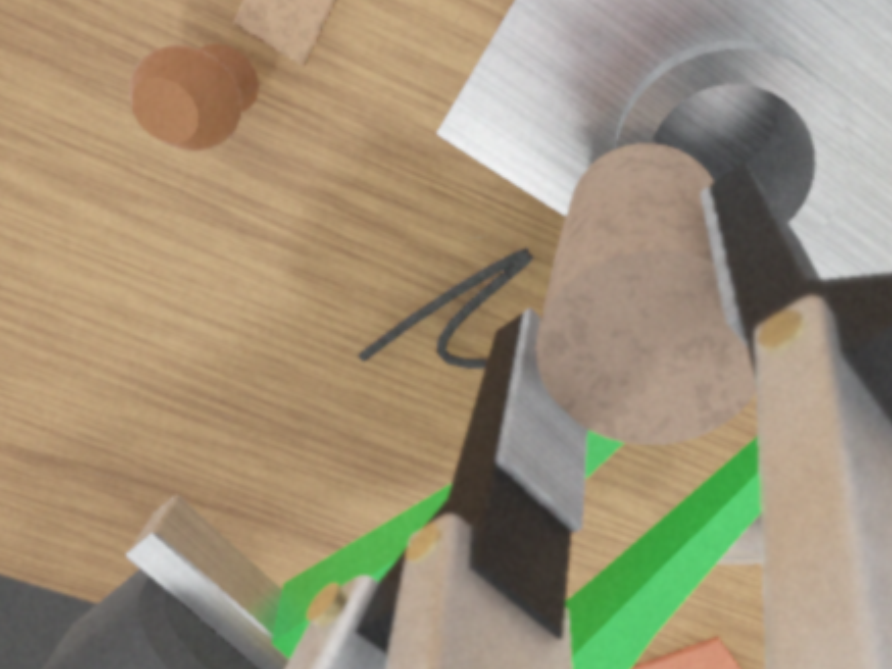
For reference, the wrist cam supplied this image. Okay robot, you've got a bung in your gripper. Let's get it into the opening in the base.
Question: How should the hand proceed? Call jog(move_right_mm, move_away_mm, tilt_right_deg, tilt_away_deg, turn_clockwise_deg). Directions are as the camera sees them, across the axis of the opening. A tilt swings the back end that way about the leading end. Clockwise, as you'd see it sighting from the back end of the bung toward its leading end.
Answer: jog(15.7, -4.9, -1, -3, 0)
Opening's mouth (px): (730, 170)
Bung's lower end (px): (645, 217)
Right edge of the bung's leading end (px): (721, 205)
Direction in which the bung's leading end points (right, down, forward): [-0.01, -0.54, 0.84]
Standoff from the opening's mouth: 3.5 mm
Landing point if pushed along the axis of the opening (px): (645, 209)
